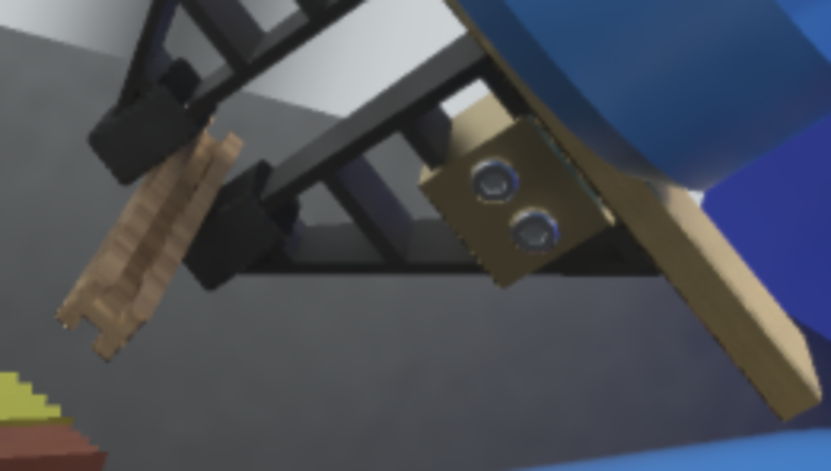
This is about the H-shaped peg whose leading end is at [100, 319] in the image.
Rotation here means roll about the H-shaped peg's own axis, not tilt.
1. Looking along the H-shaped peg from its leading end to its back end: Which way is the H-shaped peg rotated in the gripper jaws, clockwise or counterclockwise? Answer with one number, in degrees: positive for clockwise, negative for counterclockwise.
-12

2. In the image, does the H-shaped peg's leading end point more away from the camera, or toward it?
Toward
